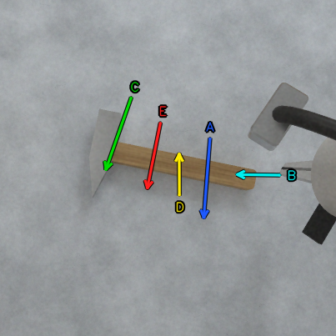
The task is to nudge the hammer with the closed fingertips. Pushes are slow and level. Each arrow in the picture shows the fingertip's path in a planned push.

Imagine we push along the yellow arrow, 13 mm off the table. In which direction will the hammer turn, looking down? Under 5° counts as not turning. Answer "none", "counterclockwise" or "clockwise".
counterclockwise

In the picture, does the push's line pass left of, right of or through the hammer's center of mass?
Right of it

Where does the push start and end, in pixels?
From (179, 195) to (179, 154)
